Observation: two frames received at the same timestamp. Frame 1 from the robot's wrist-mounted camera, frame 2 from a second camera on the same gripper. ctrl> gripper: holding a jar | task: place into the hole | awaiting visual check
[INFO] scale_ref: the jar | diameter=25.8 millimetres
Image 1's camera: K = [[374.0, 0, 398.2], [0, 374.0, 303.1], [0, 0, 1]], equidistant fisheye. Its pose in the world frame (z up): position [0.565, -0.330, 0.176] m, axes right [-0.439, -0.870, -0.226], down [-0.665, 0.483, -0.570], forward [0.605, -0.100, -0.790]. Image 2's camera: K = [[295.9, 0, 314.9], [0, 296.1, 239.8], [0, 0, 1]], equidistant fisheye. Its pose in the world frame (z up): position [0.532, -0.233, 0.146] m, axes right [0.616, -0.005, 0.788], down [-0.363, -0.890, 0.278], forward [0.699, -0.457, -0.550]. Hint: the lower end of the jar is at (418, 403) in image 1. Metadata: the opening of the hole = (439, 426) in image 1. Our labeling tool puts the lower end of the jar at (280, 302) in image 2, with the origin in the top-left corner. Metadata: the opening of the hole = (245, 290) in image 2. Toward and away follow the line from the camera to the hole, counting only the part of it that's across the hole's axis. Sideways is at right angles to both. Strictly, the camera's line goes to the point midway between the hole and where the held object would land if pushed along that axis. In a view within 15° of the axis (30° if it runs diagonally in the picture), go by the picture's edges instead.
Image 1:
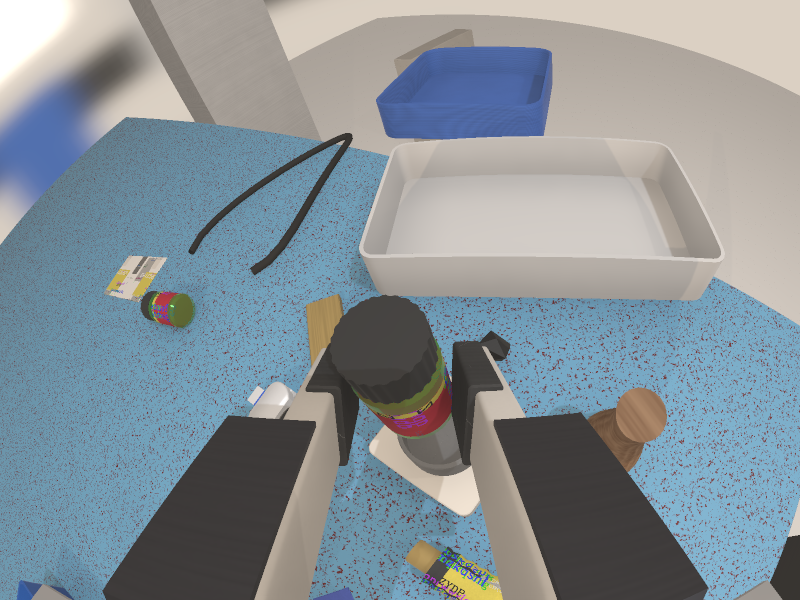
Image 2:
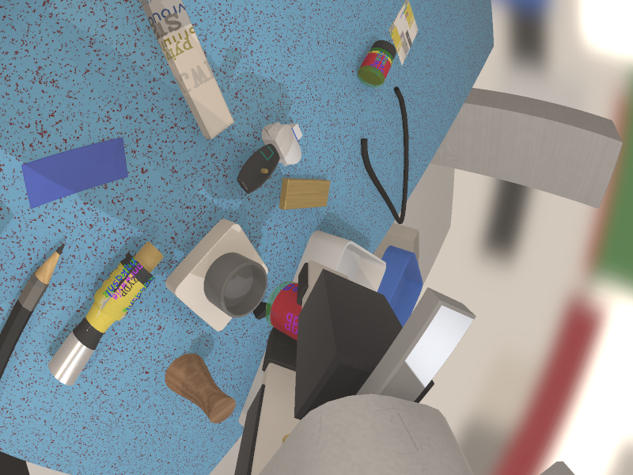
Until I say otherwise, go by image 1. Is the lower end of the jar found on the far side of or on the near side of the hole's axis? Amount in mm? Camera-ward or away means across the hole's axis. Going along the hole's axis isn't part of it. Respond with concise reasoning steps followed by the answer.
Image 1: leading end at (418, 403), hole at (439, 426)
Image 2: leading end at (280, 302), hole at (245, 290)
Let g be the gap along the axis, d the offset away from image 1's camera, and s the offset to the right in image 1
s ≈ -3.4 mm
In image 1 it looks 10.0 mm out along the axis: 0.31 g + 0.95 d + 0.03 s = 10.0
In image 2 it looks 18.7 mm out along the axis: 0.75 g + 0.45 d + 0.49 s = 18.7
Solving: g = 25.8 mm, d = 2.2 mm
Final answer: 2.2 mm to the far side
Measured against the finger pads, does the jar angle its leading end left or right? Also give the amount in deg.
13 deg right
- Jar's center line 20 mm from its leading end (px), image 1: (404, 381)
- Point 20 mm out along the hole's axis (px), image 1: (432, 410)
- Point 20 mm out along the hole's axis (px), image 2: (270, 305)
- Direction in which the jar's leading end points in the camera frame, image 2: [-0.79, -0.26, 0.56]
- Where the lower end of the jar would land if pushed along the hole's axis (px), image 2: (248, 284)
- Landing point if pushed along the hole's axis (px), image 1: (429, 425)
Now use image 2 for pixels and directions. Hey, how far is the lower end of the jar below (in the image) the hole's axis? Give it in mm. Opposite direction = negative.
-3.9
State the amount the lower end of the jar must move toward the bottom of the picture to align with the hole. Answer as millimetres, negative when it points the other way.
3.9
